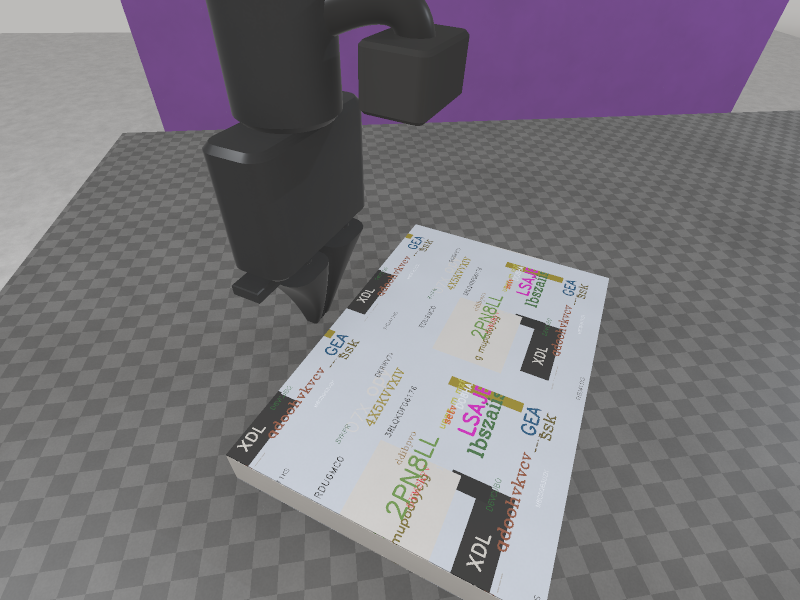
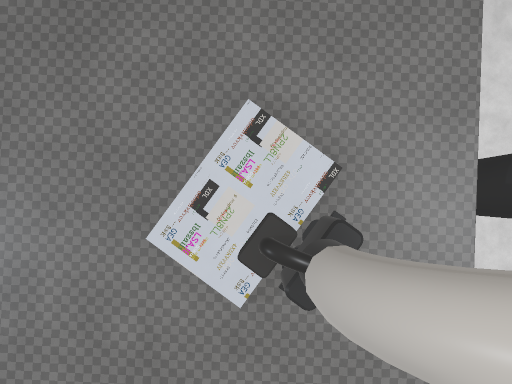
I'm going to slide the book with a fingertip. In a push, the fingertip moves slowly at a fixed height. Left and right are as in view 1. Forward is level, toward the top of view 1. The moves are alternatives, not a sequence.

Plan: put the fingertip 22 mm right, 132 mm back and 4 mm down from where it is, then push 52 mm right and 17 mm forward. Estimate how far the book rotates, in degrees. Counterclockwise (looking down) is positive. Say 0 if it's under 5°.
16

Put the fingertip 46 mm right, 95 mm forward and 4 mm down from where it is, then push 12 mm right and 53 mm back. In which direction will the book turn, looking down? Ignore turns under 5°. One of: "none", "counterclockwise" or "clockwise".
clockwise

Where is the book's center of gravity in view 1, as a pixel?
(453, 361)

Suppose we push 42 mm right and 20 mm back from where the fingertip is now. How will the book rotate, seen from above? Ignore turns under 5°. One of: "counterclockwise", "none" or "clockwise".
none

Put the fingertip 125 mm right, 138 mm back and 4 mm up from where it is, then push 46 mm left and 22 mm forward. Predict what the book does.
It slides, and turns clockwise by about 15° (seen from above).

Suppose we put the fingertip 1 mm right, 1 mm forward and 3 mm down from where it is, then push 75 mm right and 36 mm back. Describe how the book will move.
It slides along with almost no turn.

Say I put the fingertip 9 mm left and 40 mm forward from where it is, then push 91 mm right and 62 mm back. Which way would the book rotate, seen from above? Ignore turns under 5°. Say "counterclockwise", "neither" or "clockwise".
clockwise

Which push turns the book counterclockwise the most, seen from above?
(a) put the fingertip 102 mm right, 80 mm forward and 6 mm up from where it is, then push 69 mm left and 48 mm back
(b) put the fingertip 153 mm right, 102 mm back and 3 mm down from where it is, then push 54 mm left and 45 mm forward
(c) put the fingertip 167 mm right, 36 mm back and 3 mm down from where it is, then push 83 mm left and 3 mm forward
(a)

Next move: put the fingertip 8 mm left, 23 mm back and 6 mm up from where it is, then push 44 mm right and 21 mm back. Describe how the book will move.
It slides, and turns counterclockwise by about 10° (seen from above).

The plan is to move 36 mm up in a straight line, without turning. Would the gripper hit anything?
No.
